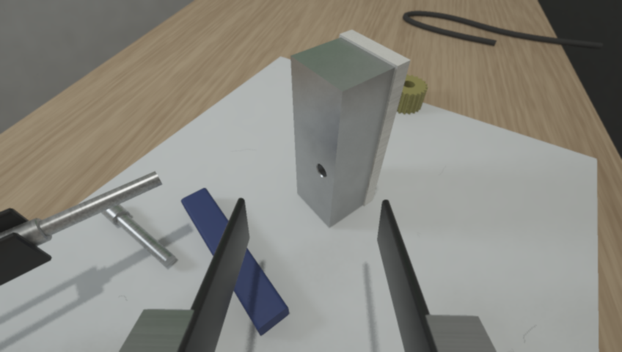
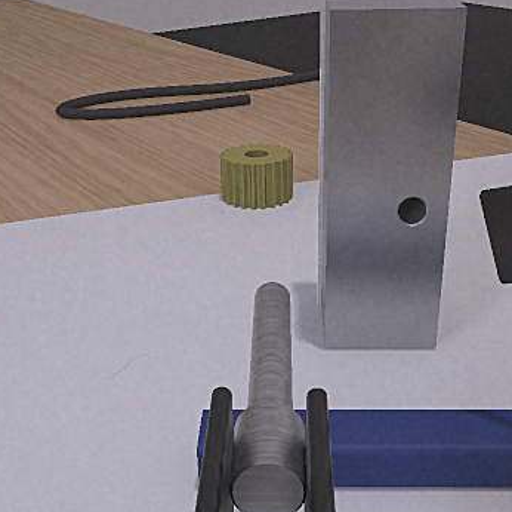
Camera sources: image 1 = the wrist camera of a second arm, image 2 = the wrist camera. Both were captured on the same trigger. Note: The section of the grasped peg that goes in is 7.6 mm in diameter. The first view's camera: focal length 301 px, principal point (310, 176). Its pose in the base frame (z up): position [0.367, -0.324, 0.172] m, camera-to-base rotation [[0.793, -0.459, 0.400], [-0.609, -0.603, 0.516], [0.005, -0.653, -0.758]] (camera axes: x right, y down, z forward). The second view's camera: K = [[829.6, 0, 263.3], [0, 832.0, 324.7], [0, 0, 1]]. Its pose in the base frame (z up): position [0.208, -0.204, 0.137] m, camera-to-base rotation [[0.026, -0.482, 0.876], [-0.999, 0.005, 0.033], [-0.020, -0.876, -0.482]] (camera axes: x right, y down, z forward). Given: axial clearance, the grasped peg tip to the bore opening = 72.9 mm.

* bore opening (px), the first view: (321, 170)
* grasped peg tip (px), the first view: (158, 177)
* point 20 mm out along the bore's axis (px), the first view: (291, 188)
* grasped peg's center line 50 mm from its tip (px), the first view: (42, 229)
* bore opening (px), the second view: (412, 211)
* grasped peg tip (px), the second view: (272, 298)
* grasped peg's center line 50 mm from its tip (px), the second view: (269, 431)
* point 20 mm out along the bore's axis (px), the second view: (422, 238)
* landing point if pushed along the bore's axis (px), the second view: (276, 184)
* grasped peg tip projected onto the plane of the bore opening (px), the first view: (280, 121)

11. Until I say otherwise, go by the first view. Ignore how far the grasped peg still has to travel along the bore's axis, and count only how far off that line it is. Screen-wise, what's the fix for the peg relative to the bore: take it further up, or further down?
Take it further down on the screen.

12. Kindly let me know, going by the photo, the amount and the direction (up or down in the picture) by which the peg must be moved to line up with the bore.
Down, 35.9 mm

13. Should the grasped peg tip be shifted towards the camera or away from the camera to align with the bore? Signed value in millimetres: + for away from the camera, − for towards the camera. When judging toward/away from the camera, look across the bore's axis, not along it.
-19.5

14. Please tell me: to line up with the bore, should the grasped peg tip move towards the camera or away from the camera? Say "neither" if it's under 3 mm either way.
towards

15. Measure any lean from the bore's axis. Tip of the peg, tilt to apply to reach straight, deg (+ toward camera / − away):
2°

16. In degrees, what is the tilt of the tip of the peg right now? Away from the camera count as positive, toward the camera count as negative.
+2°

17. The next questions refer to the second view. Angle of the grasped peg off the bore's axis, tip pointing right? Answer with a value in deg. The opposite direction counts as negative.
-1
